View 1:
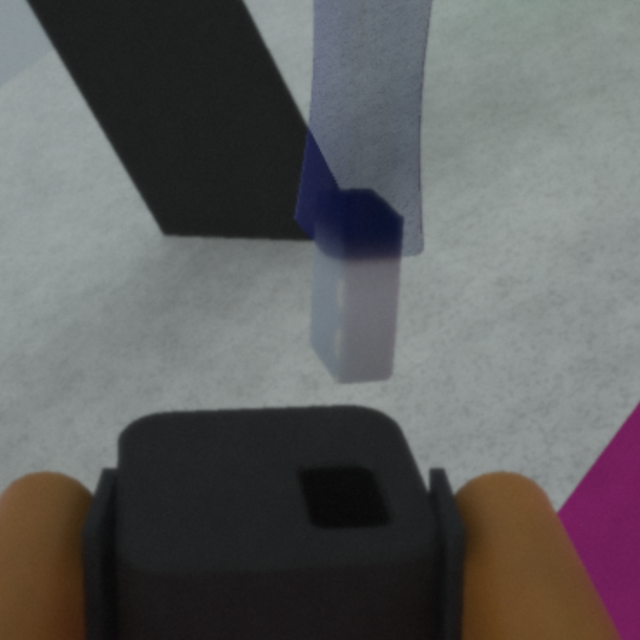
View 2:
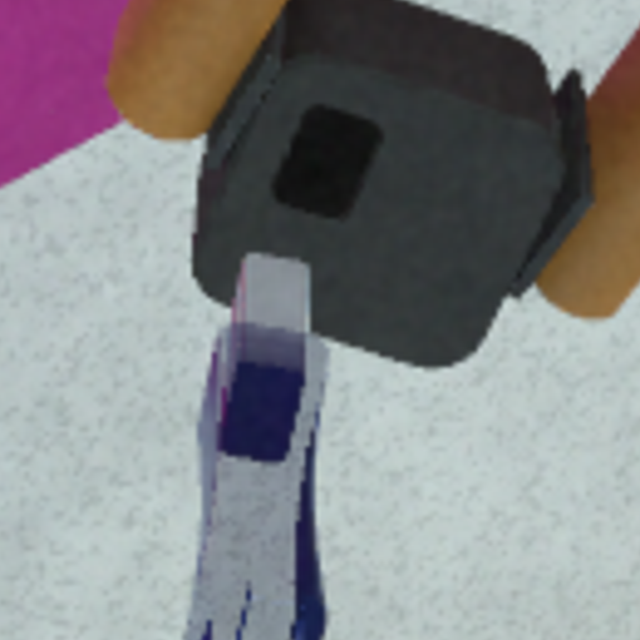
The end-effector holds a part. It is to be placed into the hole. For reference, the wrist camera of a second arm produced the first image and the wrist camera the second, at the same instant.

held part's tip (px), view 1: (349, 361)
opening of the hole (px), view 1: (343, 493)
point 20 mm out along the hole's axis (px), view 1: (350, 307)
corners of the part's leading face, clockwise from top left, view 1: (309, 344), (361, 339), (392, 379), (337, 385)
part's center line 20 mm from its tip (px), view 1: (360, 180)
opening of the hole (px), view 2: (325, 165)
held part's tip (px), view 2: (267, 300)
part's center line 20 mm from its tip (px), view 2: (260, 432)
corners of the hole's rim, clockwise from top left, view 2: (309, 104), (384, 128), (340, 225), (267, 202)
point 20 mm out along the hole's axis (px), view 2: (326, 286)
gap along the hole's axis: 9.5 mm
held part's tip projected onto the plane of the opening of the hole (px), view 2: (269, 244)
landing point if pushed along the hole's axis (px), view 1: (346, 441)
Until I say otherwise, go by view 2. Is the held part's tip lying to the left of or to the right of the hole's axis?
left
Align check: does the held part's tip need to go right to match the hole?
yes
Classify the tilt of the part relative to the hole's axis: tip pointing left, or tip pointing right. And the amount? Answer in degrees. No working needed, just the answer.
0.6° right
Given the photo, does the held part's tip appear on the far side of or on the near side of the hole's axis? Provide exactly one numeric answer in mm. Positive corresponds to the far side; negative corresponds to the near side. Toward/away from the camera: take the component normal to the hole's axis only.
9.1
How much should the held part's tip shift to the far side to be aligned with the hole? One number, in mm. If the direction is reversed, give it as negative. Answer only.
-9.1
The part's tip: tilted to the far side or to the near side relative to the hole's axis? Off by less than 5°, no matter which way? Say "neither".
neither
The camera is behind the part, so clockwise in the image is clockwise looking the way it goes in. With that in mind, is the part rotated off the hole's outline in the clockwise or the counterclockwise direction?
It's rotated off in the counterclockwise direction.
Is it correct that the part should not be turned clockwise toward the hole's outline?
No
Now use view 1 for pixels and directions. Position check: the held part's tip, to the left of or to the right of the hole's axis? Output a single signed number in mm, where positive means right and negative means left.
0.1
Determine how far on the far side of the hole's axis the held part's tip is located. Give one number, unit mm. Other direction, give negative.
10.6
